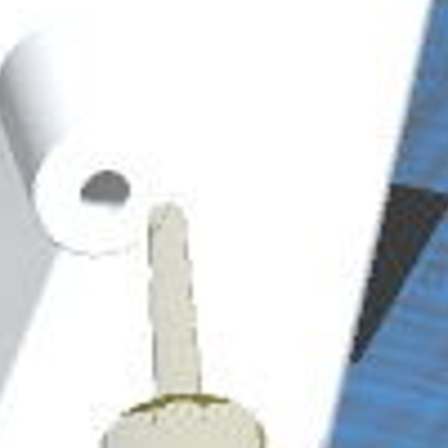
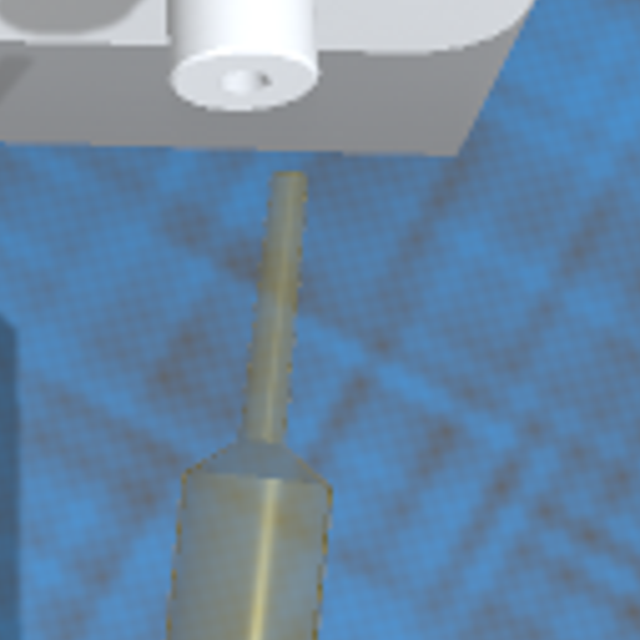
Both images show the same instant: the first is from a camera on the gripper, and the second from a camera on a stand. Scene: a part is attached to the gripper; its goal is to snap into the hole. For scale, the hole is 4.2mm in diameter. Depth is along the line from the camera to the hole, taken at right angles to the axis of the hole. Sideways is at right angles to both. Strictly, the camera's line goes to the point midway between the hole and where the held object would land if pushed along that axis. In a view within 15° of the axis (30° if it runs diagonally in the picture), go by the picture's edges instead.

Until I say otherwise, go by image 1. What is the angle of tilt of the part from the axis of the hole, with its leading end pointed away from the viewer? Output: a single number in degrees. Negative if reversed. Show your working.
Leading end at (165, 216)
20 mm back along its center line: (178, 399)
If it were straight, that would be at (218, 329)
The difference has a component of 56.0 px away from the viewer
At about 11.48 px/mm, that's 56.0 / 11.48 = 4.9 mm
Its rear end leans asin(4.9 / 20) = 14° that way, so its leading end points toward the viewer
Answer: -14
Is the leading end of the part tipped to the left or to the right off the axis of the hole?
right
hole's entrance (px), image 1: (104, 193)
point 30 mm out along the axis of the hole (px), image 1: (175, 359)
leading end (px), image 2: (290, 172)
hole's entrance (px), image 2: (243, 81)
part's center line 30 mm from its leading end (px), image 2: (251, 543)
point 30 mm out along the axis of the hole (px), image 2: (256, 426)
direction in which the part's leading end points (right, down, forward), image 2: [0.11, -0.99, 0.04]
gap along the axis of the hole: 8.8 mm
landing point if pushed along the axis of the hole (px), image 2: (286, 73)
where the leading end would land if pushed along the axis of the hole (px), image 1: (145, 172)
